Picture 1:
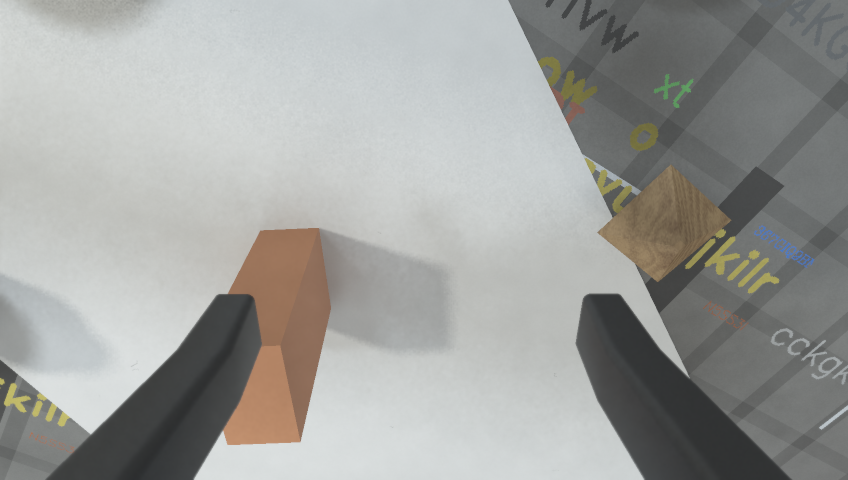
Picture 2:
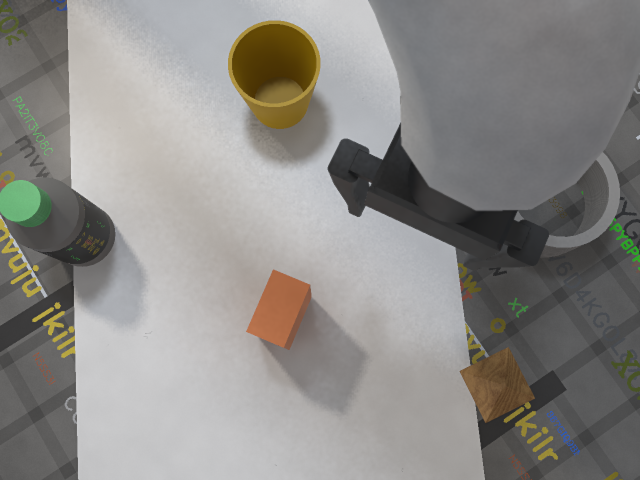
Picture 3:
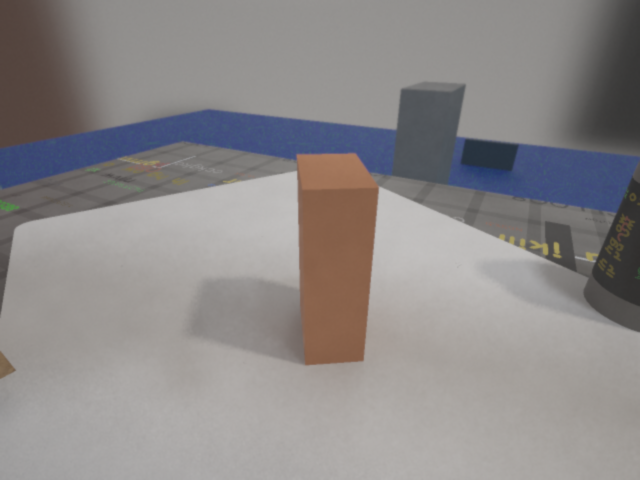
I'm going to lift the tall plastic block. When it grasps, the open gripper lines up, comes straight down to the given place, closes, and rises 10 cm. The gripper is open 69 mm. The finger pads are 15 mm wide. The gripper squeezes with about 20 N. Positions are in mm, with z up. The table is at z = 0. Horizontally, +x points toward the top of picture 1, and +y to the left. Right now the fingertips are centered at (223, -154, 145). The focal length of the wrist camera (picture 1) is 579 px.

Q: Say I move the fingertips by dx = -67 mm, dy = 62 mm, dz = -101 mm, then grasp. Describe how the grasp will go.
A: It's held firmly, and lifts cleanly.

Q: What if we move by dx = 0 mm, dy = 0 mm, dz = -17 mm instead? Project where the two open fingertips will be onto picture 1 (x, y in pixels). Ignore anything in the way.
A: (275, 280) and (562, 280)
